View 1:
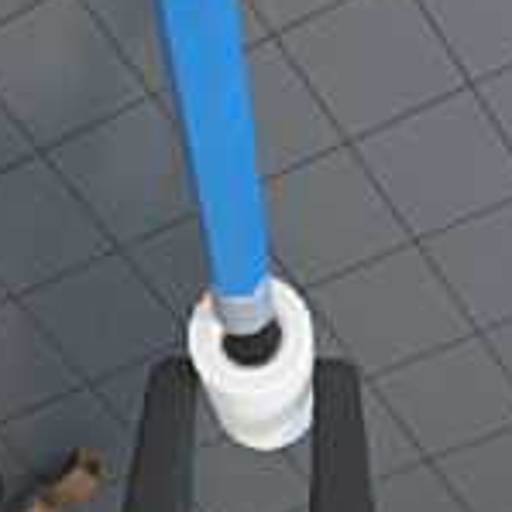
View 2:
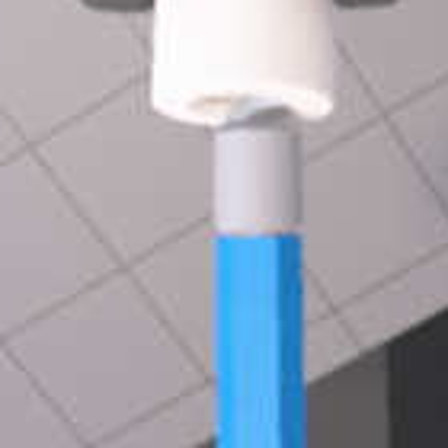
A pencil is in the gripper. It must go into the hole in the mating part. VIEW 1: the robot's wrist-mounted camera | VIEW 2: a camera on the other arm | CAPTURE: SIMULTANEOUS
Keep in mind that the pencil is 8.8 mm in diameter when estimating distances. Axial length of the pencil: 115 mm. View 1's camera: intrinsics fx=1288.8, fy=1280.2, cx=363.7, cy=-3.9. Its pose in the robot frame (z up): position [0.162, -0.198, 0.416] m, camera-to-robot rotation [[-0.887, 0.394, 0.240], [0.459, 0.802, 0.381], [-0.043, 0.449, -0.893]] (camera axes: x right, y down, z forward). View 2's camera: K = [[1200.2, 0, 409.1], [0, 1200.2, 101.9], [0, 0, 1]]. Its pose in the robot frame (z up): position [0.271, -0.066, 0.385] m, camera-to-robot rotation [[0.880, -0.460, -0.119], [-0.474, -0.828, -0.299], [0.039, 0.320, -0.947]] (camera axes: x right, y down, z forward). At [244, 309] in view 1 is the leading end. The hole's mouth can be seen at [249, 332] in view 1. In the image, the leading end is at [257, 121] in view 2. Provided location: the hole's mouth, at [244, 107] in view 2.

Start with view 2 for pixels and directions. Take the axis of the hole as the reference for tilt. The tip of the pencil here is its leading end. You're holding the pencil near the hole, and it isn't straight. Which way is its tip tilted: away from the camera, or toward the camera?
toward
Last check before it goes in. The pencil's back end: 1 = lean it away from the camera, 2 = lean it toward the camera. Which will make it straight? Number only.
2
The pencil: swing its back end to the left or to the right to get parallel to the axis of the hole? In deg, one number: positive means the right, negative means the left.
-2
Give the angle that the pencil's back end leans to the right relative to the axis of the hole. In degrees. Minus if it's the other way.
2
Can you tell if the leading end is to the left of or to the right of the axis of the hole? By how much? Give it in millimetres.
right, 1.3 mm
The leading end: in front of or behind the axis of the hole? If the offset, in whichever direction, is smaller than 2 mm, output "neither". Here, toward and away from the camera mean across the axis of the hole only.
behind
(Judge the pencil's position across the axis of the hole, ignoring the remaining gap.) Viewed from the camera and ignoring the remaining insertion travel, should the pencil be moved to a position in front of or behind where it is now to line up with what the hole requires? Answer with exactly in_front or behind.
in_front
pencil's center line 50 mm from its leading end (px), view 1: [210, 110]
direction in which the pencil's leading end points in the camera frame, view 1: [0.01, 0.66, 0.75]
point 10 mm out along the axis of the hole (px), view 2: [242, 206]
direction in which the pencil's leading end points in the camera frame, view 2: [-0.02, -1.00, 0.06]
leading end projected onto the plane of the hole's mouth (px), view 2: [257, 114]
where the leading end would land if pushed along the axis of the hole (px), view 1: [244, 311]
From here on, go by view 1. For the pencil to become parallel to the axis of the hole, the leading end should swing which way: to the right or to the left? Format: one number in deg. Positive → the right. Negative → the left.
3
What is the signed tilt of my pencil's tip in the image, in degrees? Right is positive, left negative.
-3°
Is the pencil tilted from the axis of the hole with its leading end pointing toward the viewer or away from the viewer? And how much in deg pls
toward, 10°
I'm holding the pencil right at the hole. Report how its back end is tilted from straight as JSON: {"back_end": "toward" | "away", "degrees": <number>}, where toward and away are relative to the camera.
{"back_end": "away", "degrees": 10}
